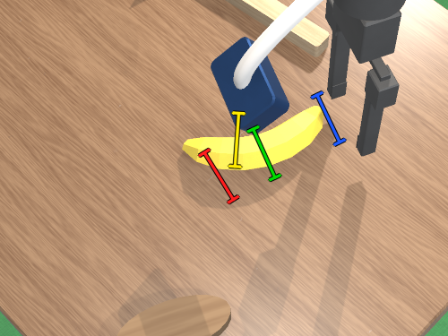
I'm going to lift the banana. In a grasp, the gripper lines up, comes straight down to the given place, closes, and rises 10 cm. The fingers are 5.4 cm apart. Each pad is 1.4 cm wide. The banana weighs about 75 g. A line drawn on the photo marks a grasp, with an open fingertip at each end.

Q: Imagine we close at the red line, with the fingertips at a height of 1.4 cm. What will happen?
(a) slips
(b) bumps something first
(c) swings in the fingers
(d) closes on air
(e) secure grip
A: b
